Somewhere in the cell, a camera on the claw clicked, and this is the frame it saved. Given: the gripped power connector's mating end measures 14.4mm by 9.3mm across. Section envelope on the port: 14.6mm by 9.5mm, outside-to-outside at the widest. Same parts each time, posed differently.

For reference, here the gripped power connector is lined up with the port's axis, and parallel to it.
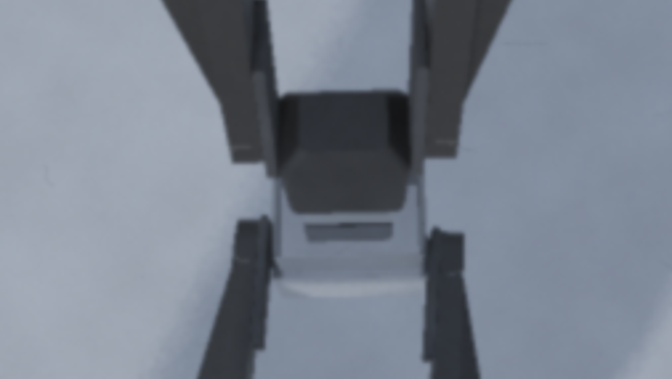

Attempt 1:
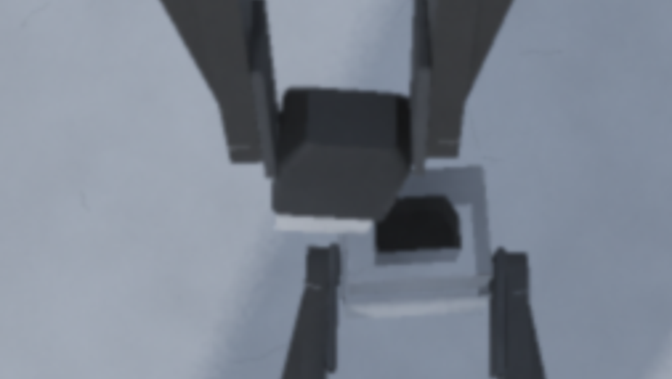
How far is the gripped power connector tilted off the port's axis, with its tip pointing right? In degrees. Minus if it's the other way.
-7.2

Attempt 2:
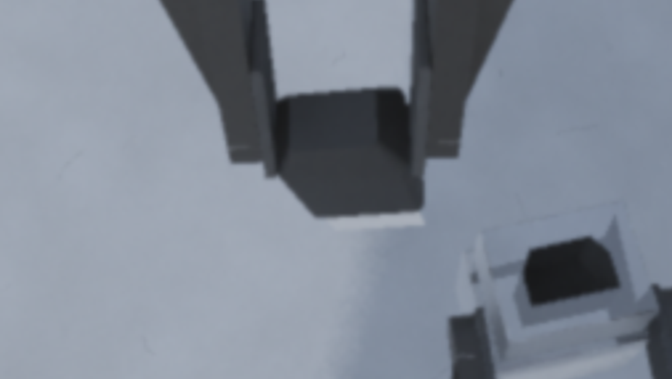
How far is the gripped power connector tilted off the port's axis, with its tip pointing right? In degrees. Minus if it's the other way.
5.6

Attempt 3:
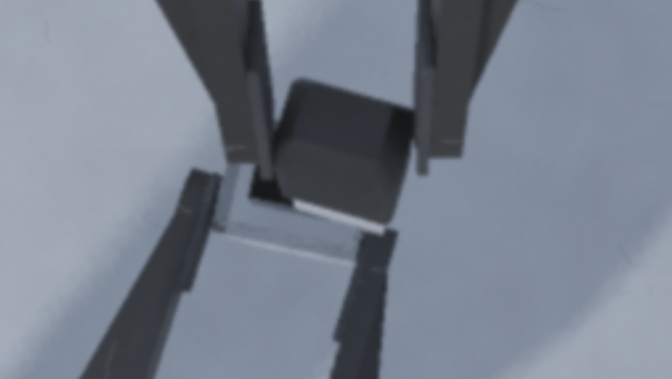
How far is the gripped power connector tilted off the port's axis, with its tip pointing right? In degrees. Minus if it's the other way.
1.8

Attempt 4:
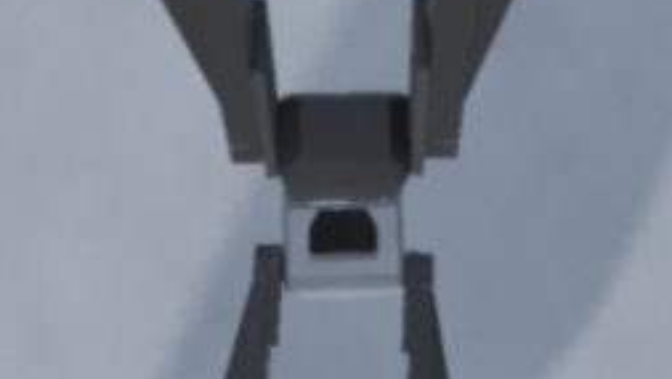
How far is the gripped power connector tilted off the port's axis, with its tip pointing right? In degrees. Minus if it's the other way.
-0.9

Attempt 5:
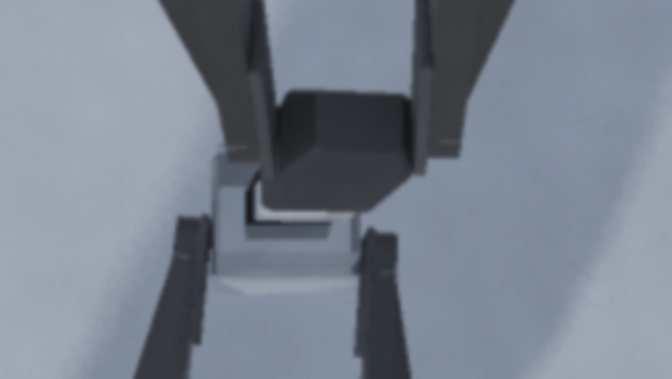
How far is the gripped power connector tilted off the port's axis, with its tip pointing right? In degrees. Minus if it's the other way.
-8.1

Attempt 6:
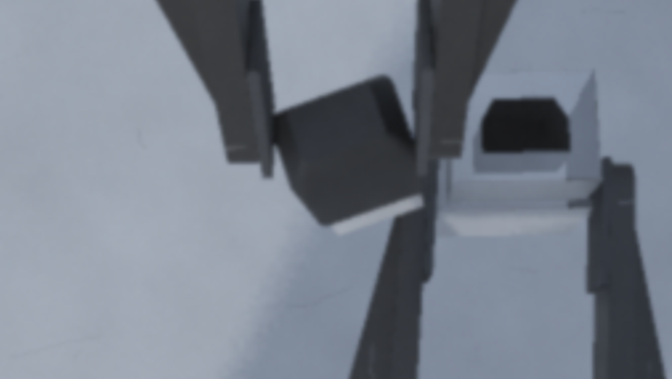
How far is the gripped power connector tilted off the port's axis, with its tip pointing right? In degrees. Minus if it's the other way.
6.5

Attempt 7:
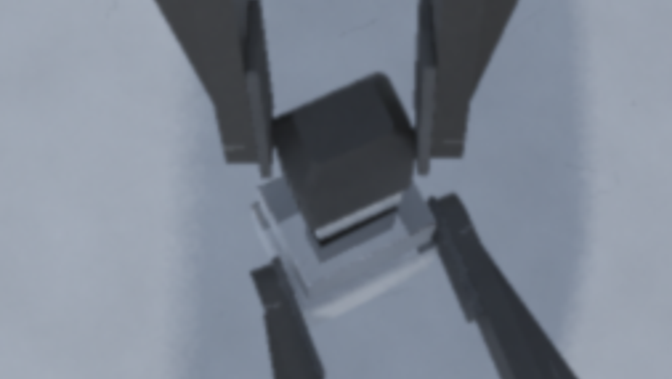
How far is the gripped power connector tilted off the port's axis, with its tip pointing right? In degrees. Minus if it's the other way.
2.2
